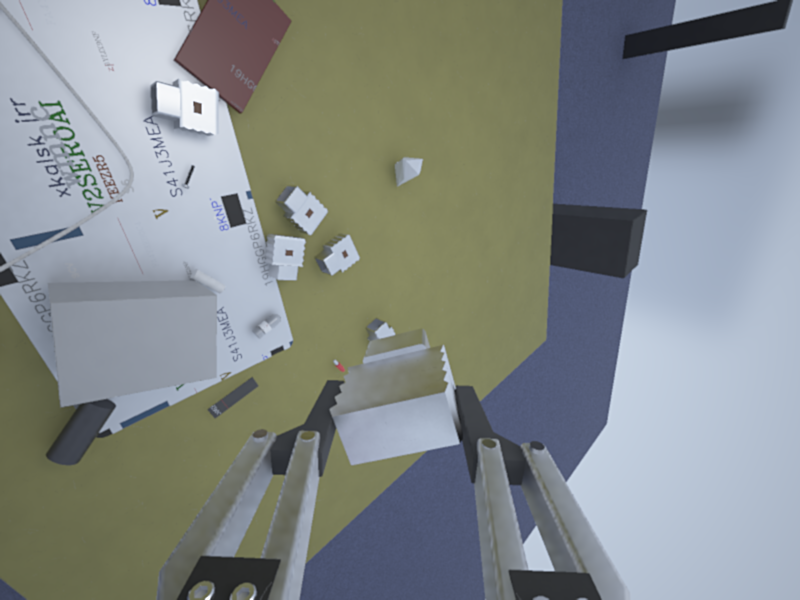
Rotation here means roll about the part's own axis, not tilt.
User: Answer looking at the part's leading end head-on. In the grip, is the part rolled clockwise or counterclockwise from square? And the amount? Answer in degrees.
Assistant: 18° clockwise
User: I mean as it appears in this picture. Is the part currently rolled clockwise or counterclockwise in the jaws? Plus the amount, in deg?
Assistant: 18° counterclockwise
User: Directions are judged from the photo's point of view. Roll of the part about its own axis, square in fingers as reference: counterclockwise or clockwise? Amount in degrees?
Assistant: 18° counterclockwise
